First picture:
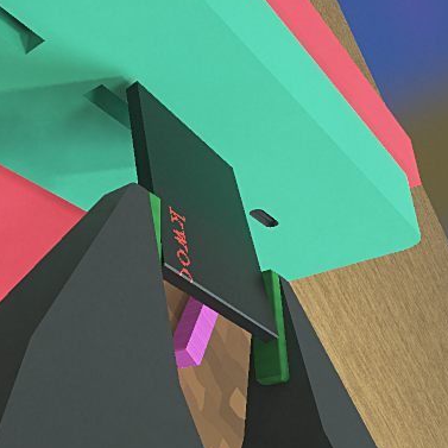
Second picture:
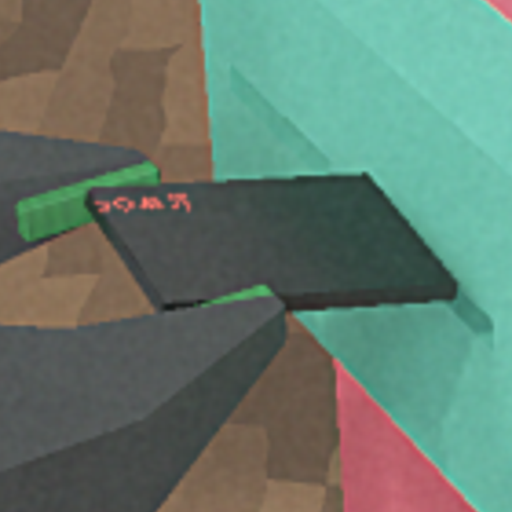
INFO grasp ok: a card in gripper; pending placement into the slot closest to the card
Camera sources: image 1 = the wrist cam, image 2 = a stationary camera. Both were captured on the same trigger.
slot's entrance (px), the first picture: (148, 132)
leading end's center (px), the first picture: (183, 130)
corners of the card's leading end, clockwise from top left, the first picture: (125, 88), (136, 79), (232, 167), (222, 173)
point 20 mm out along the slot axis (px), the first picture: (148, 244)
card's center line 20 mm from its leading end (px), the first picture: (204, 231)
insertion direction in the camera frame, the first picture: [0.00, -0.89, 0.46]
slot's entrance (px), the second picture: (433, 276)
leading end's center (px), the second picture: (411, 234)
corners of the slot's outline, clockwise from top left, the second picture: (375, 205), (492, 320), (493, 351), (376, 235)
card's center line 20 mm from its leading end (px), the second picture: (233, 246)
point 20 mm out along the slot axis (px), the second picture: (263, 332)
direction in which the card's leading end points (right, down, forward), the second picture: [0.91, -0.06, 0.41]
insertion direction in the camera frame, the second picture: [0.89, -0.29, 0.37]
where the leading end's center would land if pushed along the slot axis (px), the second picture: (433, 227)
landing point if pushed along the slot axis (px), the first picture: (182, 117)
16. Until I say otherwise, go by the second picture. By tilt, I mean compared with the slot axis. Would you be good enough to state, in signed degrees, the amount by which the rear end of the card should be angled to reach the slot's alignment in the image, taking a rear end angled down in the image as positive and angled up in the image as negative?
+13°
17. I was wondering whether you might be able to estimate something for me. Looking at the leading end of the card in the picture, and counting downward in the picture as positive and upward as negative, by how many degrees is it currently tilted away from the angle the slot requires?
+13°
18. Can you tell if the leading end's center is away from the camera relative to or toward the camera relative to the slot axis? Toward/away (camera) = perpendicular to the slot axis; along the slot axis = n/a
toward
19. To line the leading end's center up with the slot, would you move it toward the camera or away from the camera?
away
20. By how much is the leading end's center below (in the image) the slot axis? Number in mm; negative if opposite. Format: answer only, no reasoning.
-5
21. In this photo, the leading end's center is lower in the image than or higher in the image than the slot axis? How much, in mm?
5 mm higher
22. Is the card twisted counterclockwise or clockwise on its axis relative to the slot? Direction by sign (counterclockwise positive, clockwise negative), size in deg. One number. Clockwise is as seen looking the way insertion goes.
0
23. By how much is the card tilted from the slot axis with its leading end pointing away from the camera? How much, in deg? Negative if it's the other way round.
3
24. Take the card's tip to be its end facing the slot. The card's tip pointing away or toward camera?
away
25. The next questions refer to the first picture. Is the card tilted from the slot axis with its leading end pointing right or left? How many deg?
6° left
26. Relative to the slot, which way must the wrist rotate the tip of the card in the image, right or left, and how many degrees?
Right, 6 degrees
